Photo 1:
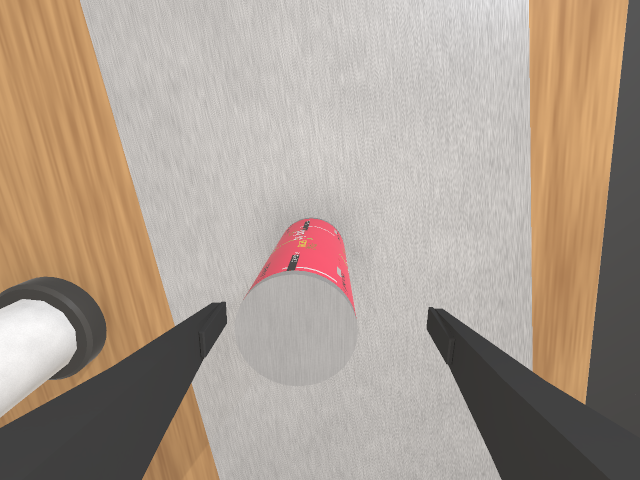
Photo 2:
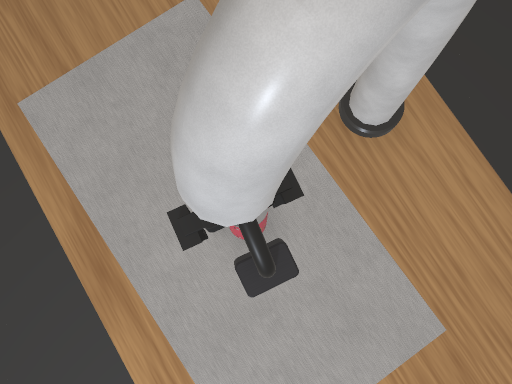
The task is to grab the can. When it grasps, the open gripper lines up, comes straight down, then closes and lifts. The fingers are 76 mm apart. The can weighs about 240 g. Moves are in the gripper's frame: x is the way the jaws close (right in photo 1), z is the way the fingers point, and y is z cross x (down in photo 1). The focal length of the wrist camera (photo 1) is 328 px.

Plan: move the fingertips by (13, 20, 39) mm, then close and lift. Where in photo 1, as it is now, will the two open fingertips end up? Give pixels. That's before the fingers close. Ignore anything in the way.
(278, 314) and (427, 318)

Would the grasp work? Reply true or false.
false

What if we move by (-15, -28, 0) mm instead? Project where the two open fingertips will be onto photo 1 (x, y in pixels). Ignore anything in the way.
(181, 240) and (392, 244)

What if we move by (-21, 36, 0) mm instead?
(180, 392) and (366, 398)

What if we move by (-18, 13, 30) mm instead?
(209, 306) and (367, 311)
